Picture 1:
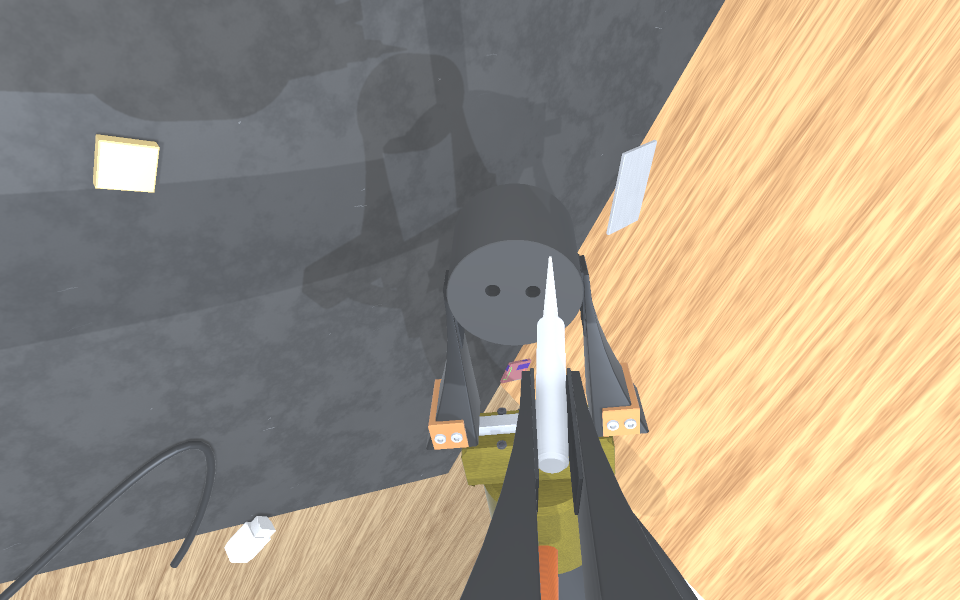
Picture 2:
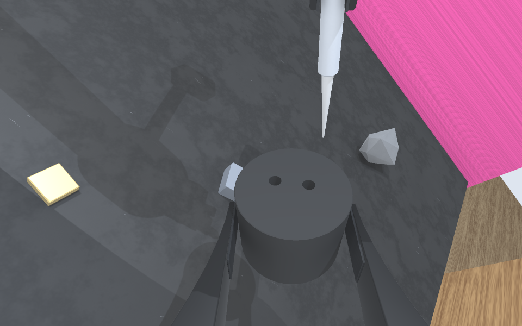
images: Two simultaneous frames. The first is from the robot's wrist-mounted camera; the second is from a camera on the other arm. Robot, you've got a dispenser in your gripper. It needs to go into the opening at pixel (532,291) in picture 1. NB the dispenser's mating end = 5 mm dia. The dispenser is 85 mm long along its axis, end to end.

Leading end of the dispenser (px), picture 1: (550, 257)
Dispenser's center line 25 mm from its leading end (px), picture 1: (550, 303)
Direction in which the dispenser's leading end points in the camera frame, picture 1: [0.08, -0.66, 0.75]
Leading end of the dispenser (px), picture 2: (323, 136)
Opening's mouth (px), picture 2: (308, 184)
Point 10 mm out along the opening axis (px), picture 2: (310, 169)
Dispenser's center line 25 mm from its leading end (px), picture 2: (326, 92)
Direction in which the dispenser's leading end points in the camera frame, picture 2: [0.08, 0.69, 0.72]
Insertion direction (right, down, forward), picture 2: [0.03, 0.69, 0.72]
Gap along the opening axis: 9.5 mm
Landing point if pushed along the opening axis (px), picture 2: (320, 151)
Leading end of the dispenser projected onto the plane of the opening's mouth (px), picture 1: (548, 242)
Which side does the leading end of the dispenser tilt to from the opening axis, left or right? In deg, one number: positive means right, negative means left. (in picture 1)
3.1
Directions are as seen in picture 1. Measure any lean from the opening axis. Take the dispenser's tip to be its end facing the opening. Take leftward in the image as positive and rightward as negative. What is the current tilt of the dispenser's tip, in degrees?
-3.1°
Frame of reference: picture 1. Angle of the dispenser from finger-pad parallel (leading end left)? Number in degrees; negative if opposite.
-3.1
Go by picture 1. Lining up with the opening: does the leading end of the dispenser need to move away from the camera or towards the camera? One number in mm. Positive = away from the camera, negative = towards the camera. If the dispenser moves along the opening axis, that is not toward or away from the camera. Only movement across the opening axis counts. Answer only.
22.8
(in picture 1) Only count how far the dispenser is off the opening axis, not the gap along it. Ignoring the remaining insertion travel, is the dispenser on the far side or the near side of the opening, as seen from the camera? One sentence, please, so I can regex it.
It is on the near side.
